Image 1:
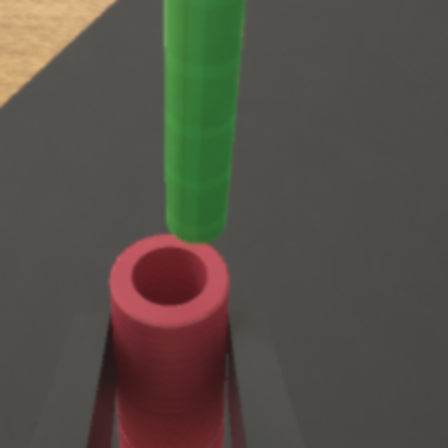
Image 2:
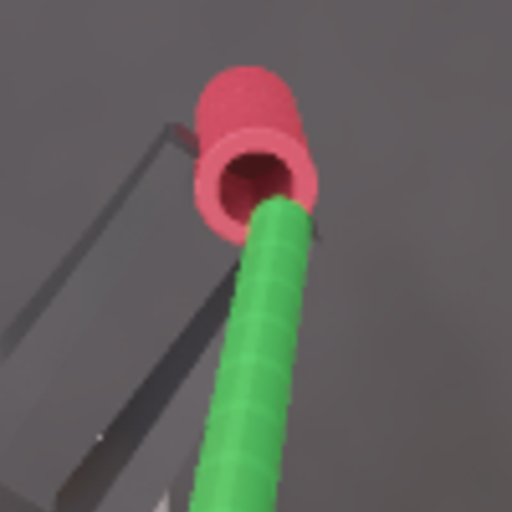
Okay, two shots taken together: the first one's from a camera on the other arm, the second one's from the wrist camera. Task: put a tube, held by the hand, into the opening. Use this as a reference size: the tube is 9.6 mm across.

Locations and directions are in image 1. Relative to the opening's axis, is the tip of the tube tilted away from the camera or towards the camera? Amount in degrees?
Away, 14°
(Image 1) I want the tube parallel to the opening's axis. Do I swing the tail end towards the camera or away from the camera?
Away
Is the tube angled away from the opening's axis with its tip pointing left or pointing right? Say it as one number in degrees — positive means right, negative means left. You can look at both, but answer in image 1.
-1
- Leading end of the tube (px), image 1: [196, 218]
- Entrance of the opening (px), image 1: [169, 274]
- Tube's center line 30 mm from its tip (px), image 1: [202, 71]
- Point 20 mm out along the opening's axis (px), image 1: [168, 173]
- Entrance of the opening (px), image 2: [255, 188]
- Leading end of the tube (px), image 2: [280, 225]
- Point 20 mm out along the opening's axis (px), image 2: [260, 225]
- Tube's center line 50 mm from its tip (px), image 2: [247, 417]
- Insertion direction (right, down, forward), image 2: [0.06, -0.40, 0.92]
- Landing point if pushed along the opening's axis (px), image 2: [276, 204]
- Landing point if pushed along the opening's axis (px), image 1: [195, 275]
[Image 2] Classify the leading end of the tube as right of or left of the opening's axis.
Right
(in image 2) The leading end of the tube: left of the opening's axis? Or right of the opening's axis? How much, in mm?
Right, 2.9 mm
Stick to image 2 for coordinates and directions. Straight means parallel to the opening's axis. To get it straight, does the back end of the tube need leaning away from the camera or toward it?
Toward the camera
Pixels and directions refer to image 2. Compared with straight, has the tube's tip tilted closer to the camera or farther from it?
Closer to the camera.
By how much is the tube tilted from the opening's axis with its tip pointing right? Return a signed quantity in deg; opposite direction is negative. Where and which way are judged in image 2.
9
